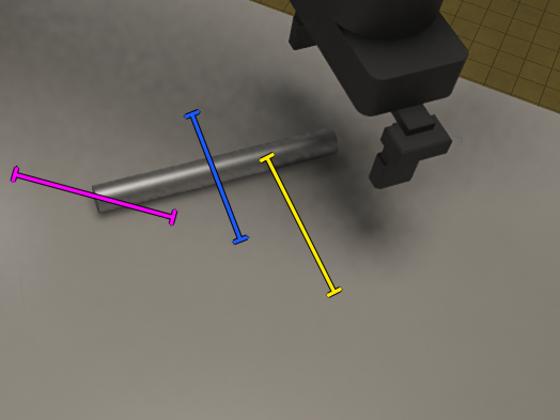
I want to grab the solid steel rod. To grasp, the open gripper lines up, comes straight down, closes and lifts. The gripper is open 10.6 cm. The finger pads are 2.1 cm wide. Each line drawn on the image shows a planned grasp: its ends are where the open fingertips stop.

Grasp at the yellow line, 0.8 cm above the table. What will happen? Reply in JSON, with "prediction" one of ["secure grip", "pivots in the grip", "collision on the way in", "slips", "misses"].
{"prediction": "collision on the way in"}
